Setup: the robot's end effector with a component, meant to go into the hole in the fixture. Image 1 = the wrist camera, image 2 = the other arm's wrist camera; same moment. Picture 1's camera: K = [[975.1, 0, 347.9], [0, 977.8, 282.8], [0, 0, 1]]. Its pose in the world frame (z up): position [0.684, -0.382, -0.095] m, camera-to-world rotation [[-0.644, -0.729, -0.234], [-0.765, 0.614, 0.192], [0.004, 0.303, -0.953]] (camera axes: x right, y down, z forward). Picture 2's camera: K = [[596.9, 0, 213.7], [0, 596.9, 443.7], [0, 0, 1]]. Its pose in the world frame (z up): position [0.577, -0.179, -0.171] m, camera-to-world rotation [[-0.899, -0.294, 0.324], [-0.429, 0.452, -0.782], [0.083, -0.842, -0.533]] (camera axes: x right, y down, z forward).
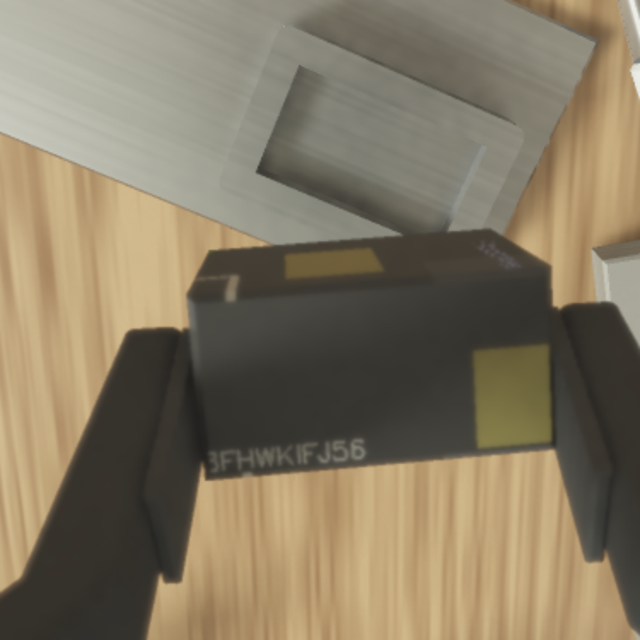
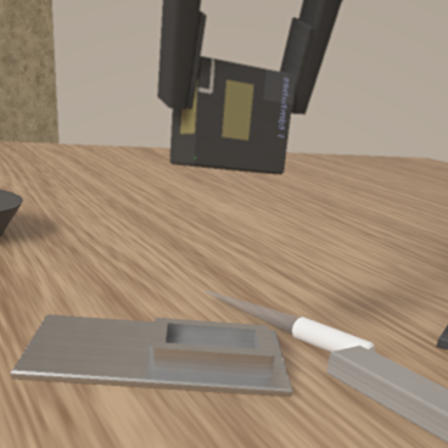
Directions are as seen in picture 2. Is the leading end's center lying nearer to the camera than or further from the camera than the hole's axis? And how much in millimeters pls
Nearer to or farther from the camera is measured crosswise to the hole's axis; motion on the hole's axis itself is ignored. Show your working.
Leading end at (226, 169), hole at (212, 335)
Gap along the axis ≈ 56.4 mm
Pushed straight in, it lands at (211, 343)
Its miss has a component of 7.8 px nearer to the camera
Scale that way ≈ 1.08 px/mm
Offset = 7.8 / 1.08 = 7.2 mm
Answer: 7.2 mm nearer

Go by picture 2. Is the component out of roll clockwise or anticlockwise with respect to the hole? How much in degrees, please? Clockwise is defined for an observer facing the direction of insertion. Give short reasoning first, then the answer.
Across its leading end, its midline runs from (183, 165) to (267, 173)
Matched to the hole, that would run from (178, 165) to (274, 174)
So it's rolled about 27° anticlockwise
Answer: 27° anticlockwise

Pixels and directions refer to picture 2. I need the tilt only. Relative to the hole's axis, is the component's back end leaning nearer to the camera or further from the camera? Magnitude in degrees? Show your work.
If it were straight, the component would be seen about 82° from end-on
It's seen about 90° from end-on
Its back end leans 90 - 82 = 8° further from the camera, so its leading end points nearer to the camera
Answer: 8° further
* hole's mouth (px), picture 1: (370, 160)
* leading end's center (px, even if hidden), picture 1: (355, 311)
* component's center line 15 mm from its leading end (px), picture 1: (366, 343)
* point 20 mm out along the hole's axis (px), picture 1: (374, 185)
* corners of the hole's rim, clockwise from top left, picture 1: (299, 65), (487, 147), (438, 249), (255, 172)
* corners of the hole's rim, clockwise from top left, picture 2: (167, 323), (255, 329), (260, 349), (165, 342)
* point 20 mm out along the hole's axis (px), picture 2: (217, 281)
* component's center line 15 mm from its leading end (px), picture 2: (231, 113)
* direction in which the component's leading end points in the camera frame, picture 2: [-0.09, 0.91, 0.41]
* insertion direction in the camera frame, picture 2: [-0.08, 0.84, 0.53]
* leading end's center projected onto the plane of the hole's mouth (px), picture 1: (351, 198)
